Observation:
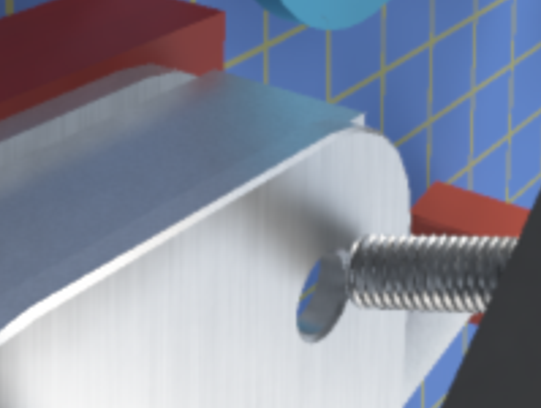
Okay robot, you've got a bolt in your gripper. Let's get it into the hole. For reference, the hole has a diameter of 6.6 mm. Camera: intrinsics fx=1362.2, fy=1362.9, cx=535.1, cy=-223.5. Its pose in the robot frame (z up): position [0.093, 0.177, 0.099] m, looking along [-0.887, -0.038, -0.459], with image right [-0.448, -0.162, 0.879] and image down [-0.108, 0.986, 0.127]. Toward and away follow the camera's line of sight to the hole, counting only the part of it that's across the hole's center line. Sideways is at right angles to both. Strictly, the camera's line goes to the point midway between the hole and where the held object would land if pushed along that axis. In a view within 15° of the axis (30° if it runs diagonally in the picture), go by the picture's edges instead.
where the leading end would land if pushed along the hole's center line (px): (354, 268)
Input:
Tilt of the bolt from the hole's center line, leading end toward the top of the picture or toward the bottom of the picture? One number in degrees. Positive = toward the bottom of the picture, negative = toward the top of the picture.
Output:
14
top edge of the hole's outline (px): (340, 255)
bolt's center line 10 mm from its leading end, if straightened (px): (464, 307)
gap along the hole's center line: 0.0009 m
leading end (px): (362, 271)
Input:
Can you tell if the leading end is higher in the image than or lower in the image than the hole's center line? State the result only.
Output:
higher
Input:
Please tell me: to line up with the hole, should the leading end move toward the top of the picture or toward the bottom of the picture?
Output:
down
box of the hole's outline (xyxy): [300, 254, 349, 337]
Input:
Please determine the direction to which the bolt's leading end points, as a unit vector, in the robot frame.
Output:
[0.01, 0.26, -0.97]
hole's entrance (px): (325, 295)
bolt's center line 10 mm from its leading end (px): (466, 274)
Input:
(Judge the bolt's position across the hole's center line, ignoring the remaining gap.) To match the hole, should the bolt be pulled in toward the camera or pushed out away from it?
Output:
Pulled in
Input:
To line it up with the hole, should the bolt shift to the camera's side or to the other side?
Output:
the camera's side
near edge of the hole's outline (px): (305, 288)
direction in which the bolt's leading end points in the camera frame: [-0.89, 0.13, 0.43]
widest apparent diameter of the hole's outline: 87 px
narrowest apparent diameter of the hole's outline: 41 px
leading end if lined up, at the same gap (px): (333, 298)
